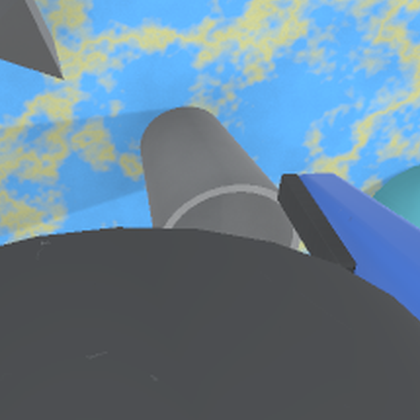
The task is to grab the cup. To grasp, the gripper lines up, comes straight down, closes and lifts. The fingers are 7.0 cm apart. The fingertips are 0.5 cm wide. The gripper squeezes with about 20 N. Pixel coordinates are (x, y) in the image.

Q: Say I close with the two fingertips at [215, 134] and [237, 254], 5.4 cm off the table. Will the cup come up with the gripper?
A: Yes.
